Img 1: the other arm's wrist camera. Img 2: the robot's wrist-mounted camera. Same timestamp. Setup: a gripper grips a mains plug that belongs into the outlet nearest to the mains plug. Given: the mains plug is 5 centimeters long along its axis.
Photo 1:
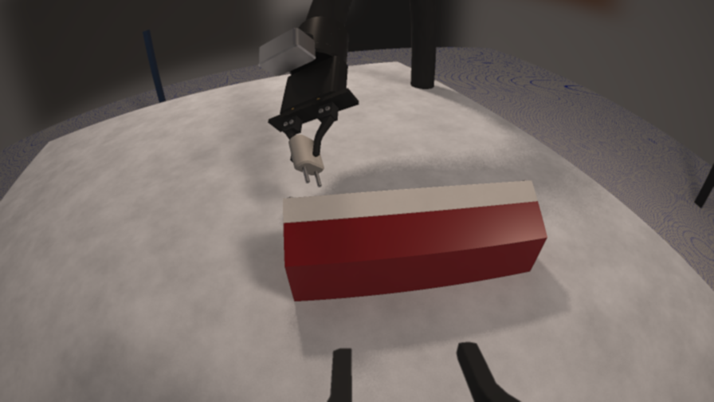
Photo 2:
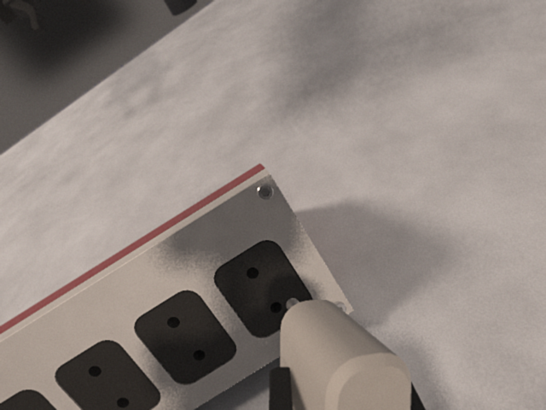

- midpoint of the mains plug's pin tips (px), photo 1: x=314, y=184
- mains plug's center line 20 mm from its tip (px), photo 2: x=314, y=363
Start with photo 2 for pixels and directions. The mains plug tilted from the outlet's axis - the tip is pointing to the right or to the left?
left
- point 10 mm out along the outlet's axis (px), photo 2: x=266, y=301
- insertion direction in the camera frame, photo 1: [0.09, 0.92, -0.37]
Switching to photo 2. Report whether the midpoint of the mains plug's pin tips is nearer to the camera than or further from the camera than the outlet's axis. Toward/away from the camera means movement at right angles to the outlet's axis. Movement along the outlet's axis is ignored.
further
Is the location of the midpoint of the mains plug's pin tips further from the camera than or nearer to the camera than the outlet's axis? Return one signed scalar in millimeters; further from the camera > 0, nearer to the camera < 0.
+1.7
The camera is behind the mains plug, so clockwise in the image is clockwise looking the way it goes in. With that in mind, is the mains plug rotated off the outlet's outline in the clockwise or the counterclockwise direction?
It's rotated off in the clockwise direction.
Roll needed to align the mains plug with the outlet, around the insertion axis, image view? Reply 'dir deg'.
ccw 33
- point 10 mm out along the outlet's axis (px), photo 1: x=320, y=203
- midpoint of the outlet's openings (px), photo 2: x=264, y=290
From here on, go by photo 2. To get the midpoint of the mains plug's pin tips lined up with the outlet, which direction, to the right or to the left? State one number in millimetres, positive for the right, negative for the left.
-6.4
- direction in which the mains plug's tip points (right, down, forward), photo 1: [0.28, 0.90, -0.33]
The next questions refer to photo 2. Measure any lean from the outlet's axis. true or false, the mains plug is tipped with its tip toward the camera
false
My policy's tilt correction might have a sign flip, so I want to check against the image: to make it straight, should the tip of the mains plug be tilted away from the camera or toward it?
The tip should be tilted toward the camera.
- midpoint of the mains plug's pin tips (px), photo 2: x=291, y=331
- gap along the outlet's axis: 30.9 mm
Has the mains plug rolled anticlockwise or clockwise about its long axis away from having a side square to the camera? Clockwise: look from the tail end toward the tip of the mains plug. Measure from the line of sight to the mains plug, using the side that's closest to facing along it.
clockwise
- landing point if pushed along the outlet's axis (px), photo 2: x=279, y=290
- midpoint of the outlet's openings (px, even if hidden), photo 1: x=321, y=213
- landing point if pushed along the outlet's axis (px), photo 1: x=315, y=215
